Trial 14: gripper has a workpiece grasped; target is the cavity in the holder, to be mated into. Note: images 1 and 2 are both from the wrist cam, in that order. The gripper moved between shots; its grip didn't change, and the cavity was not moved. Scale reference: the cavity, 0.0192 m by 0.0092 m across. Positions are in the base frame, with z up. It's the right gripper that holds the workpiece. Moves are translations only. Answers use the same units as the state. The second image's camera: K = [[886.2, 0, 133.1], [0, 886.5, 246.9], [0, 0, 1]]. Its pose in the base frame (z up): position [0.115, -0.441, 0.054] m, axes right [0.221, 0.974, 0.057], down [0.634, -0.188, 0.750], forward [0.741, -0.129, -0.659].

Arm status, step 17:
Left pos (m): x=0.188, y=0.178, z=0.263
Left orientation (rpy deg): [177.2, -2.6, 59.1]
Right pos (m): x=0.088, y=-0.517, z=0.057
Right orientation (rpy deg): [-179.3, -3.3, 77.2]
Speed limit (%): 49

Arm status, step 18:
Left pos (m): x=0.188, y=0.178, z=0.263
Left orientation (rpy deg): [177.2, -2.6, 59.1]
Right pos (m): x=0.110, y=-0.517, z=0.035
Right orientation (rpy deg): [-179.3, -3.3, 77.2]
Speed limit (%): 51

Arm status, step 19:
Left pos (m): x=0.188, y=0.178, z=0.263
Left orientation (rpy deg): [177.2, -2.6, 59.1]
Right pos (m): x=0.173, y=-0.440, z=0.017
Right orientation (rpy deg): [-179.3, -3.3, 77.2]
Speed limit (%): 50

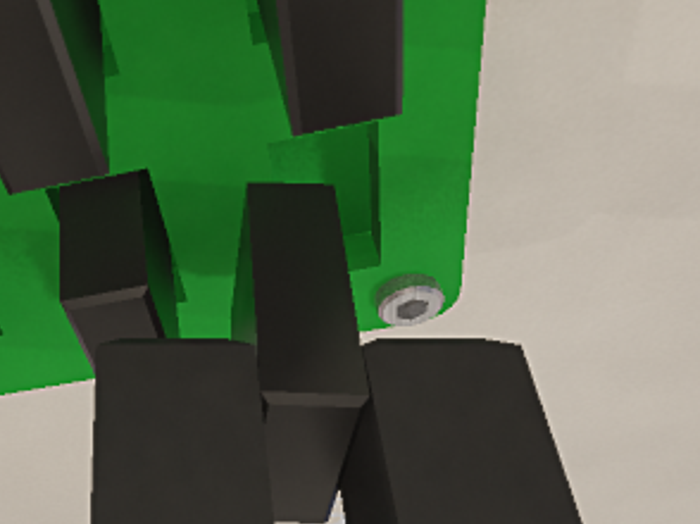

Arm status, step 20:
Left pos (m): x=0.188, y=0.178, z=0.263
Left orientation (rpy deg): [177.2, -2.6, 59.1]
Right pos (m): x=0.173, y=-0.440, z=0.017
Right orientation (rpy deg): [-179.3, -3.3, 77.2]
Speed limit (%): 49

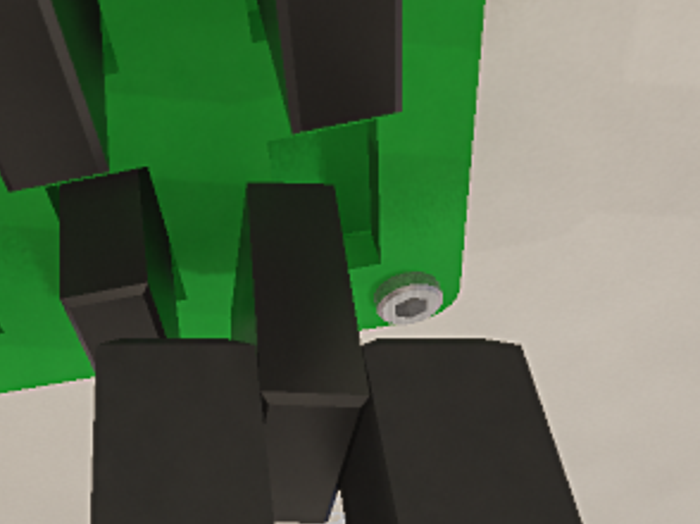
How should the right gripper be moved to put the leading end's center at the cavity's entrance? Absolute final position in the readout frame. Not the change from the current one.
x=0.173, y=-0.435, z=0.013
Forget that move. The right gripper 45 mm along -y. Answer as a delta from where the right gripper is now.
x=0.000, y=-0.045, z=0.000
